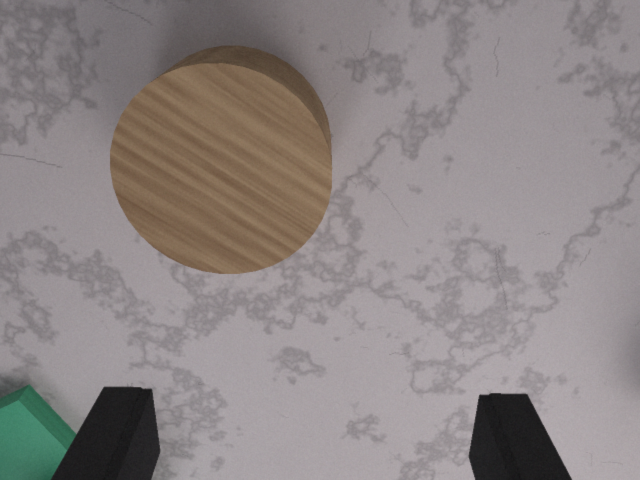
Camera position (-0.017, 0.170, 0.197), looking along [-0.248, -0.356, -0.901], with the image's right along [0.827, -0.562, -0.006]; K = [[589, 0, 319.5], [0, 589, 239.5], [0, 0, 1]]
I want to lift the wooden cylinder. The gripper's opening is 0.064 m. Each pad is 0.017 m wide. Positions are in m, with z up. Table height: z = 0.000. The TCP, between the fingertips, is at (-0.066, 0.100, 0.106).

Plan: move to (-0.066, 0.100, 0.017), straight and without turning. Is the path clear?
No

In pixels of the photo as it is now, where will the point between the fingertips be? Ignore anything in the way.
(318, 236)
